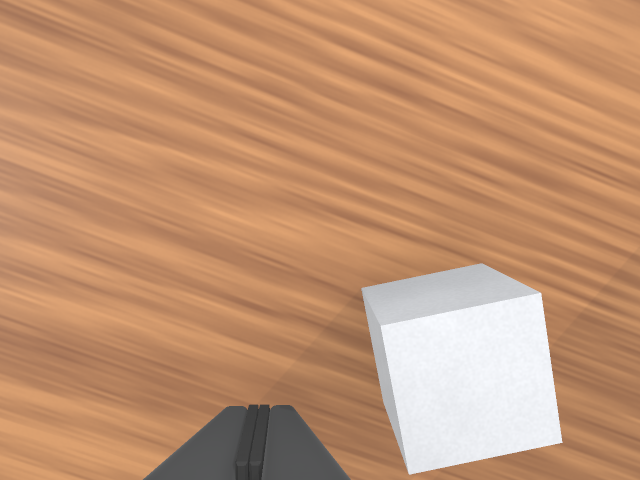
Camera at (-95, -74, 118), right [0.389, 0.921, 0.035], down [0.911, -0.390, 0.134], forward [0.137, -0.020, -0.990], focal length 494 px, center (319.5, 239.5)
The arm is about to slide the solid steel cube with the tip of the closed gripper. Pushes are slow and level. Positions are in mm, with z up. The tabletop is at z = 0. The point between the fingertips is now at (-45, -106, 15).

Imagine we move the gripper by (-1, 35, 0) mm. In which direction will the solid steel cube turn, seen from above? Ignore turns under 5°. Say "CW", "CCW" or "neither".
neither

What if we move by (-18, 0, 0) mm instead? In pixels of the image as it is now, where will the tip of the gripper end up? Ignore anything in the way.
(227, 369)

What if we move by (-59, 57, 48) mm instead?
(492, 1)
